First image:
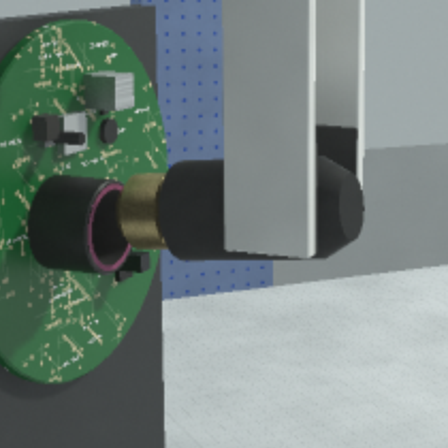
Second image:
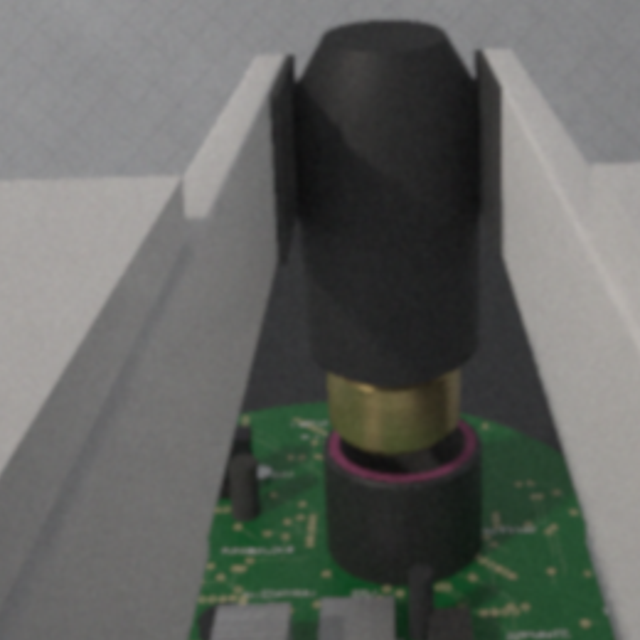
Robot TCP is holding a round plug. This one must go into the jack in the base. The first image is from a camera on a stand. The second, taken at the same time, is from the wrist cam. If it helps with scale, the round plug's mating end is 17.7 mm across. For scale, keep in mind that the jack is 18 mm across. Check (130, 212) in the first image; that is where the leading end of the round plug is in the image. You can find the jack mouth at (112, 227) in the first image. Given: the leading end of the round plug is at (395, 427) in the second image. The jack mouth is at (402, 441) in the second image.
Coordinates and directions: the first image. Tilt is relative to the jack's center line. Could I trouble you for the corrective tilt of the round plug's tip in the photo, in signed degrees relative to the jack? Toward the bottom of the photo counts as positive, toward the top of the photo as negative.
-6°
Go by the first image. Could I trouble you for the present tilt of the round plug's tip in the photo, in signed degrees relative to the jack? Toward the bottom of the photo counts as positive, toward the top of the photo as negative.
+6°
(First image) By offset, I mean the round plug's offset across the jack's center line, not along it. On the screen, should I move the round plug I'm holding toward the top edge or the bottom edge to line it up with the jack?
bottom
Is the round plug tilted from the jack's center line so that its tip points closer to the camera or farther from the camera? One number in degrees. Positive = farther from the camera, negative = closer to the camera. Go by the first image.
2
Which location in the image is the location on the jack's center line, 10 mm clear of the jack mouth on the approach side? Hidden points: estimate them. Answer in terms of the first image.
(150, 231)
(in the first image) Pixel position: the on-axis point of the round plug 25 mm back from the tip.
(227, 209)
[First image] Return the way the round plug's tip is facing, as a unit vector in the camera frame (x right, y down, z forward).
[-0.96, 0.02, 0.28]
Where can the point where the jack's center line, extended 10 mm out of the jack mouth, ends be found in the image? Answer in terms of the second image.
(400, 375)
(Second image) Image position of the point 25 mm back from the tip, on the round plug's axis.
(390, 261)
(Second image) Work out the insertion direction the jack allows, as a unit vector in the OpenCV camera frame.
[0.02, 0.98, 0.21]
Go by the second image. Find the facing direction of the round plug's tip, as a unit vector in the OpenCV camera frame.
[0.02, 0.95, 0.32]
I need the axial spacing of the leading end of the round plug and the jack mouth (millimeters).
4
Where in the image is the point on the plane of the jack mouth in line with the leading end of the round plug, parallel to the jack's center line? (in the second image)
(396, 456)
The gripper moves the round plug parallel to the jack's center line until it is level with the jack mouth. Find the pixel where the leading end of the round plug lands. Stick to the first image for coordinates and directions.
(113, 210)
